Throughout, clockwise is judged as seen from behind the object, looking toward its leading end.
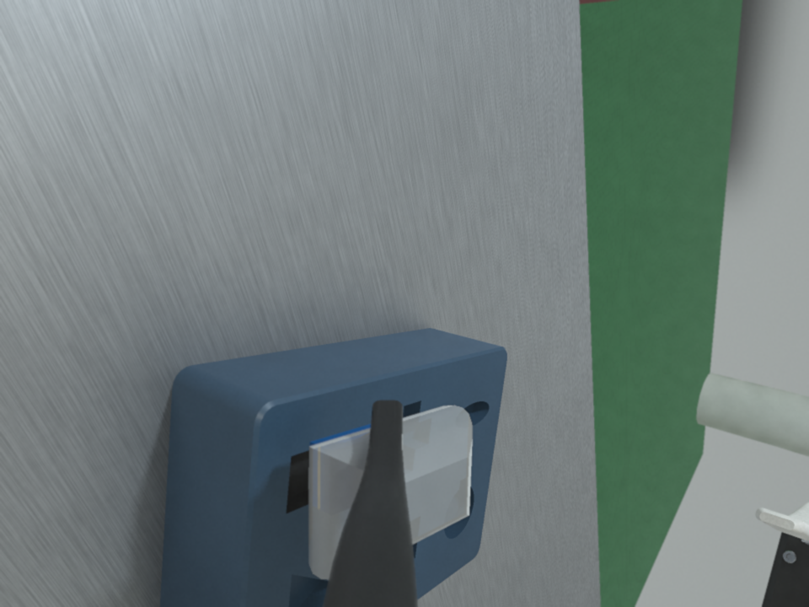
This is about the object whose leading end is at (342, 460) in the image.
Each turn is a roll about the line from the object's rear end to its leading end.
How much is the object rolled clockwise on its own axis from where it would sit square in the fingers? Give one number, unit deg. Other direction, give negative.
11
